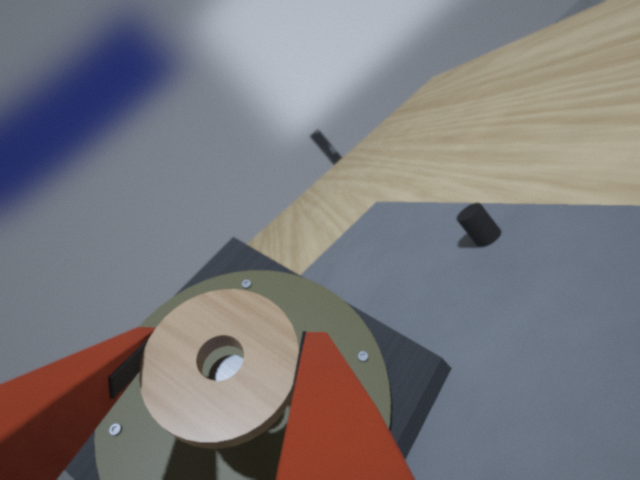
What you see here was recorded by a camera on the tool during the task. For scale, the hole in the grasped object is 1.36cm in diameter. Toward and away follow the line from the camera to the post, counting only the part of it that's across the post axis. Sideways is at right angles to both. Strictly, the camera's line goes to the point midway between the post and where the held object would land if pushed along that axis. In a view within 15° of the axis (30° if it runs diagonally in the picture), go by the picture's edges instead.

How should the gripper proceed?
It's lined up and straight, so push it straight on.
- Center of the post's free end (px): [228, 374]
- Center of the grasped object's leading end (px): [225, 367]
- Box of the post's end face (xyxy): [208, 355, 249, 395]
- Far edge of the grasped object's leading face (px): [195, 311]
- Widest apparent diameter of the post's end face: 43 px
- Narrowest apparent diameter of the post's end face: 38 px
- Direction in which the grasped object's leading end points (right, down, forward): [0.01, 0.60, 0.80]
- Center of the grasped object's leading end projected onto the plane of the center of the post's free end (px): [228, 373]
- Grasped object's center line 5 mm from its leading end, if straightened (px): [222, 361]
